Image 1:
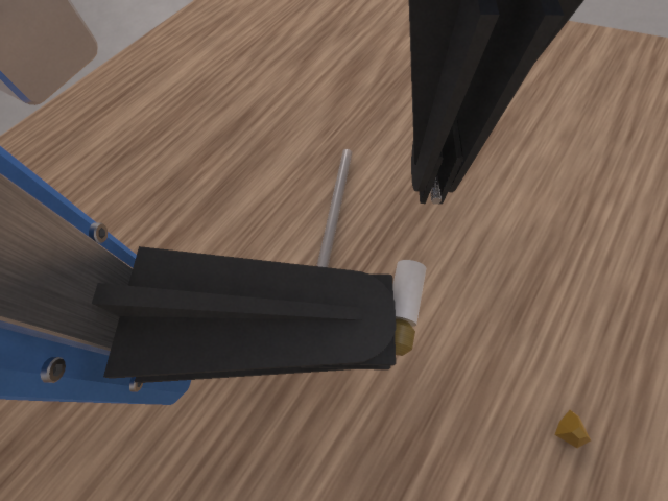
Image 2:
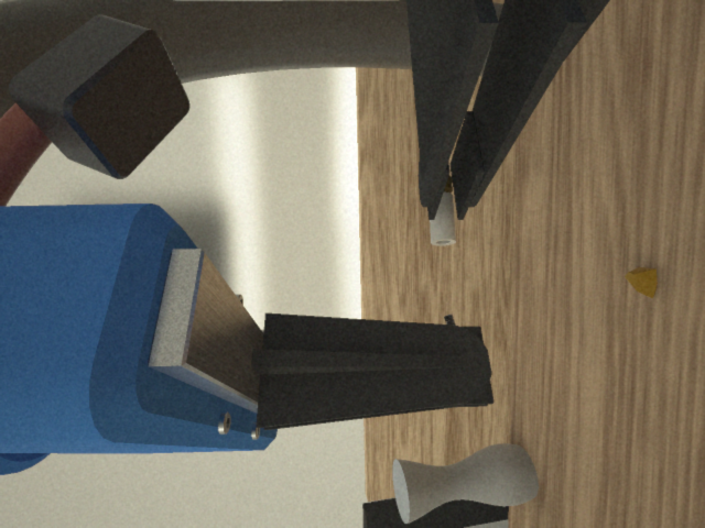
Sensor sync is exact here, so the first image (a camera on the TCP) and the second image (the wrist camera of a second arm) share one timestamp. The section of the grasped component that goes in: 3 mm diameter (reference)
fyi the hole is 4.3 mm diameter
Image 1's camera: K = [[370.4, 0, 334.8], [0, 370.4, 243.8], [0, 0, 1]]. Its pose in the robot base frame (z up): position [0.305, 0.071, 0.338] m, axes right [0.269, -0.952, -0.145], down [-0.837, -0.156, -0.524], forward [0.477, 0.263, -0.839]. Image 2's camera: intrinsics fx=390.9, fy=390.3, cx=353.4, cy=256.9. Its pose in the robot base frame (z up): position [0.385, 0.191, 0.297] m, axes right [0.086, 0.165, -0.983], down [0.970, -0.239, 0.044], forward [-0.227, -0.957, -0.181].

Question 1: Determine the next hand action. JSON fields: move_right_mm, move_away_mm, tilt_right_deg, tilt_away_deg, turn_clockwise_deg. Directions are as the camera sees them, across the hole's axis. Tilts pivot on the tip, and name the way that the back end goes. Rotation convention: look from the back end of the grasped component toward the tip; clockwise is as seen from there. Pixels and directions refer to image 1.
{"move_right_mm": -3.5, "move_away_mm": -1.4, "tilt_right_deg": 12, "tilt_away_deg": -11, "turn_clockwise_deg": 0}
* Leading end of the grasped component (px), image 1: (436, 201)
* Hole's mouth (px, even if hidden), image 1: (411, 266)
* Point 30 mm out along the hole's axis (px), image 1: (428, 178)
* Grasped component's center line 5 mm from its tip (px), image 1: (434, 189)
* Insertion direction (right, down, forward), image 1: [-0.26, 0.88, -0.40]
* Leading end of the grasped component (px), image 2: (448, 315)
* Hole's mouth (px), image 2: (443, 242)
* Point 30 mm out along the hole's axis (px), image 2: (449, 337)
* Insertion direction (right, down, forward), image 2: [0.00, -0.97, 0.24]
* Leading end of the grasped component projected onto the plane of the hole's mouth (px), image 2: (443, 245)
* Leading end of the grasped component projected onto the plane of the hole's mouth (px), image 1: (424, 270)
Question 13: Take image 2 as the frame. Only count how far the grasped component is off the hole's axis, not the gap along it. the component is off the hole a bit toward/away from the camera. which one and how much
away, 3.8 mm
